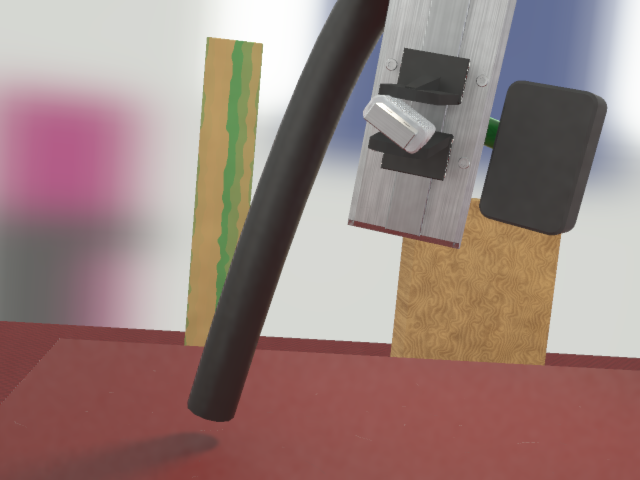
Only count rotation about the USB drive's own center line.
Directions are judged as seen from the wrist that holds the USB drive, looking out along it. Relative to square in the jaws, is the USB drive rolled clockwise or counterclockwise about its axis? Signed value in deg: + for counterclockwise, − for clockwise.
+26
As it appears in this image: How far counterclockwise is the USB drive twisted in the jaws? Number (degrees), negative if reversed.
-26
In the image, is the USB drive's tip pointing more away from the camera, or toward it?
Toward
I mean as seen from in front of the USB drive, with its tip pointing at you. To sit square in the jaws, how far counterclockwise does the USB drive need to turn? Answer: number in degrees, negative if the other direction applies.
+26
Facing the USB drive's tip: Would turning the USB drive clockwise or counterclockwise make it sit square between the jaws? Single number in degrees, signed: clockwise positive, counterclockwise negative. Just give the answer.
-26
